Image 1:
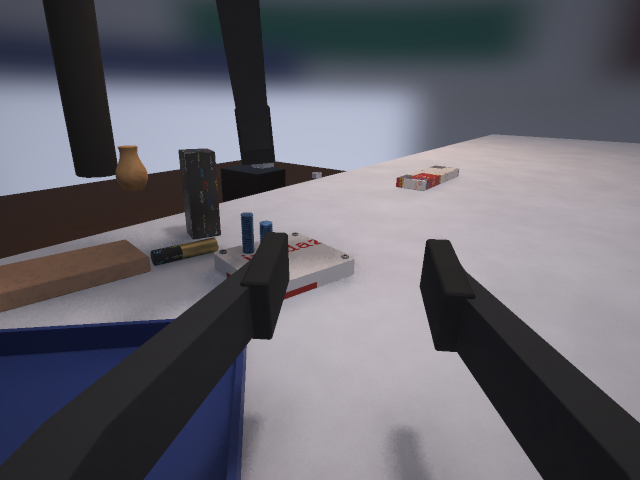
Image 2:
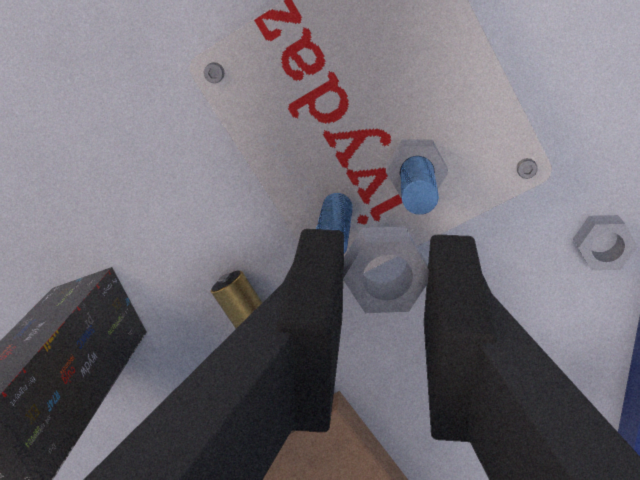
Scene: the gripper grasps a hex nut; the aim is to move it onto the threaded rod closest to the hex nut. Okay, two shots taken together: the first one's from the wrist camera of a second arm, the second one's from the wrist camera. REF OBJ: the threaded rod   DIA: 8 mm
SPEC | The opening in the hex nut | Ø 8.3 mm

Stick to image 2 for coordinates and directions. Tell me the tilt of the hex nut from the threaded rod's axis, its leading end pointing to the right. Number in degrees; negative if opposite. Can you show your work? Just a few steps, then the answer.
Leading end at [382, 261]
10 mm back along its center line: [390, 286]
If it were straight, that would be at [382, 286]
The difference has a component of 8.1 px to the right
At about 6.26 px/mm, that's 8.1 / 6.26 = 1.3 mm
Its tail end leans asin(1.3 / 10) = 7° that way, so its leading end points to the left
=> -7
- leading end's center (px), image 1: [262, 165]
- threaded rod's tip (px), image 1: [265, 222]
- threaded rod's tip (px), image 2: [420, 198]
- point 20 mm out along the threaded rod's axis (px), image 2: [424, 232]
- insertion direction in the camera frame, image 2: [0.09, -0.37, 0.92]
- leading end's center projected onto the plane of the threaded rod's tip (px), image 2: [384, 200]
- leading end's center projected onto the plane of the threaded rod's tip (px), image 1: [264, 218]

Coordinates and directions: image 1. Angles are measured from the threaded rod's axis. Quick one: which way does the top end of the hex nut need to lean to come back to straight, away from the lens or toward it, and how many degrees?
Away from the lens, 7°

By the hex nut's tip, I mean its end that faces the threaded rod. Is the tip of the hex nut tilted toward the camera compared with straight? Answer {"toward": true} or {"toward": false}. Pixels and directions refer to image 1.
{"toward": false}
